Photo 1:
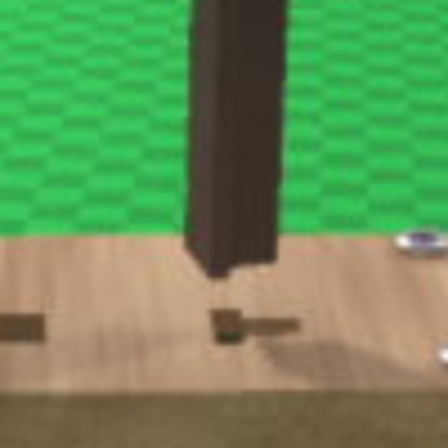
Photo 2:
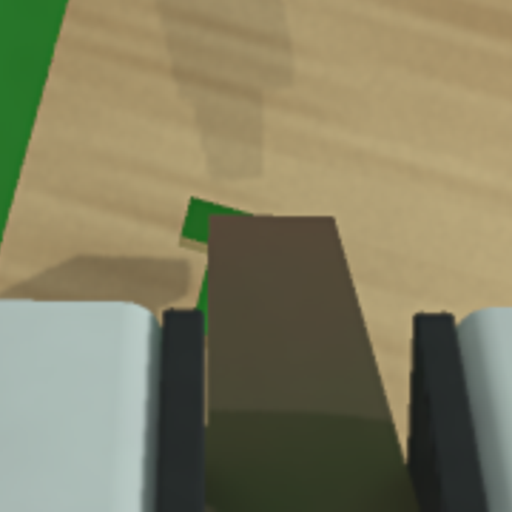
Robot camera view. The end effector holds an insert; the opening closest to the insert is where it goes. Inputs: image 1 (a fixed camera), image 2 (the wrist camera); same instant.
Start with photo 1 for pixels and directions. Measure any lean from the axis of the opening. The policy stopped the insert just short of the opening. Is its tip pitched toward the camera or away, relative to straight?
Its tip is pitched away from the camera.

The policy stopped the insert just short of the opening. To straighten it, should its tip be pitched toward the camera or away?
Its tip should be pitched toward the camera.

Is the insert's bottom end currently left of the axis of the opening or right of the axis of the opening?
Left

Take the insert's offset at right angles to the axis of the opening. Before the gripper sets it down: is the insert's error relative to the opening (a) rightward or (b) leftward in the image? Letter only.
b

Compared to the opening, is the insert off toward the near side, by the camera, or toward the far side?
Toward the far side, 0.9 mm.

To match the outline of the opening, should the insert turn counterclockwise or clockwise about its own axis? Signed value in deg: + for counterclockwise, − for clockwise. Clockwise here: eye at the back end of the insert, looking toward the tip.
-15

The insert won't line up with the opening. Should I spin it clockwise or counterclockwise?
Spin it 15° clockwise.
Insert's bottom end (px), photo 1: (234, 261)
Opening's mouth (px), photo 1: (256, 326)
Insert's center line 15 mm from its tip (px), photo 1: (238, 126)
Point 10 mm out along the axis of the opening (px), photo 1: (259, 235)
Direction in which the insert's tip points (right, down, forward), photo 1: [-0.01, 0.88, 0.47]
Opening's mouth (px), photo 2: (237, 283)
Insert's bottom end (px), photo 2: (271, 280)
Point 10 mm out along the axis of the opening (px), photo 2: (250, 329)
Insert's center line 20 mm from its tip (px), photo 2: (283, 381)
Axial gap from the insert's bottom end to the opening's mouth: 6.8 mm
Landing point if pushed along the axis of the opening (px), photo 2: (261, 251)
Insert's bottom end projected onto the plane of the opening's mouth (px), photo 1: (232, 322)

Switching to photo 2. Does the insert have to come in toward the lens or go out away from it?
out

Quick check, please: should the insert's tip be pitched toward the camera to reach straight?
Yes

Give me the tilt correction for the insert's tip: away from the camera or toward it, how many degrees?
Toward the camera, 2°
